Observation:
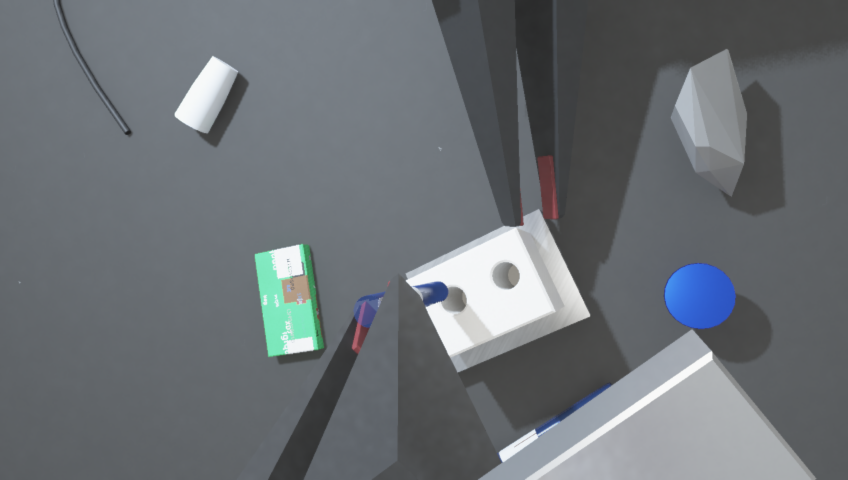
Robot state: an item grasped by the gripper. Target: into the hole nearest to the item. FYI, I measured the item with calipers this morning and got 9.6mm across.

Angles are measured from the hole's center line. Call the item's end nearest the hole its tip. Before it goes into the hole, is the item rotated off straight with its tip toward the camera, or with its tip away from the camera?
It's rotated with its tip away from the camera.
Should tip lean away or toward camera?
toward
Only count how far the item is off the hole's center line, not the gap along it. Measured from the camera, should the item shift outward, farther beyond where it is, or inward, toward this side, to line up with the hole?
Inward
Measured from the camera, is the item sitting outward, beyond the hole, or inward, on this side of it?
Outward
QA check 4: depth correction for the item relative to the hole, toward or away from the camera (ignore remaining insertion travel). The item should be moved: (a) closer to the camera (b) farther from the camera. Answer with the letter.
a
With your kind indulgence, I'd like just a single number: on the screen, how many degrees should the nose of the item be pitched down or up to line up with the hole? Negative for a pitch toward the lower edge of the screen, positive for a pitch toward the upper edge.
-2°
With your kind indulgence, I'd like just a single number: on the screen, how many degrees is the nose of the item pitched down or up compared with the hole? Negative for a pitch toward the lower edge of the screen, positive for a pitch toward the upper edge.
+2°
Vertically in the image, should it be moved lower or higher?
Lower
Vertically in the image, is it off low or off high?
High
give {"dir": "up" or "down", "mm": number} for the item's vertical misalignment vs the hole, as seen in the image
{"dir": "up", "mm": 5}
